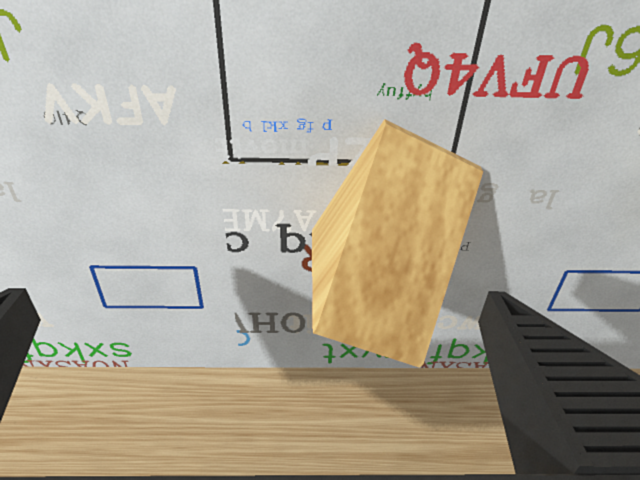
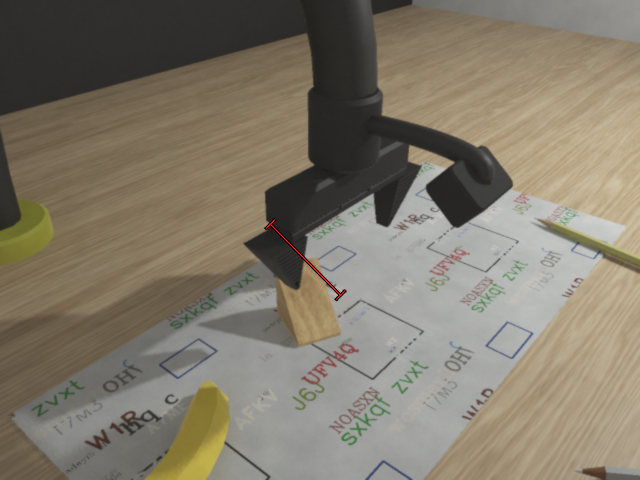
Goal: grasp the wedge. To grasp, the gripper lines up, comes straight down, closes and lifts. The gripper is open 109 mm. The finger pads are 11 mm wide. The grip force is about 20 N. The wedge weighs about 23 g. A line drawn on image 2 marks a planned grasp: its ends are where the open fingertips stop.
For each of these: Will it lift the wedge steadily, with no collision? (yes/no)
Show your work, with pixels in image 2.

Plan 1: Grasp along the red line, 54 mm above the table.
Open fingertips: (270, 224) and (340, 295)
Way in: clear.
Between the pads: nothing. They close 10 mm short of it.
Answer: no
